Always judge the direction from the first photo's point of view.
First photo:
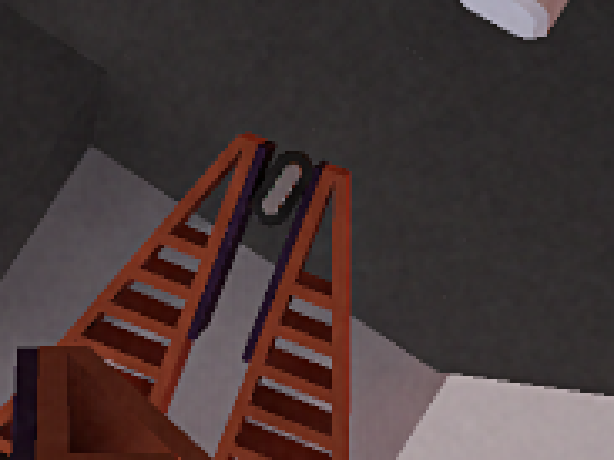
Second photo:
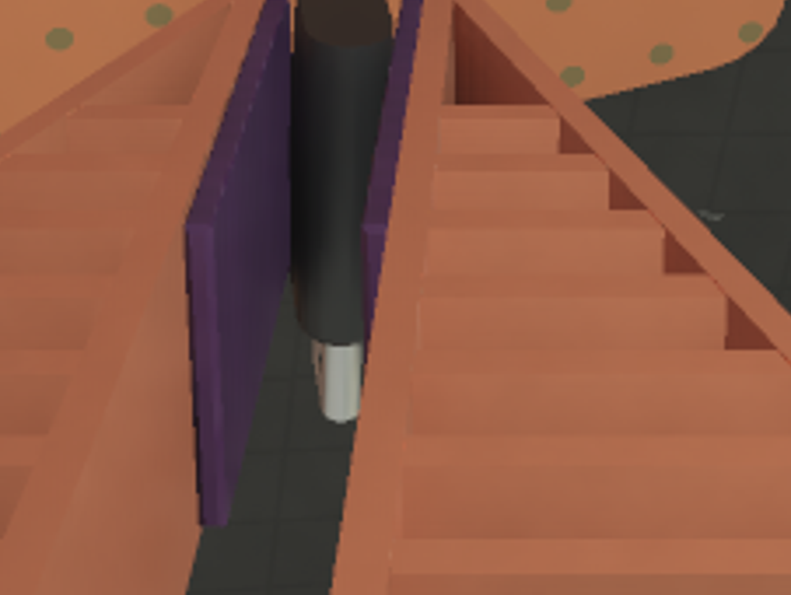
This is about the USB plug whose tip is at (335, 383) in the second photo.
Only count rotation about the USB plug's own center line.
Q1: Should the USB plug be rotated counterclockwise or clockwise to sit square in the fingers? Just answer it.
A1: Counterclockwise

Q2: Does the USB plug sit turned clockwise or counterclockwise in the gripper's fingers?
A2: Clockwise

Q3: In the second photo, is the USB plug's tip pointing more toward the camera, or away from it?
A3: Away
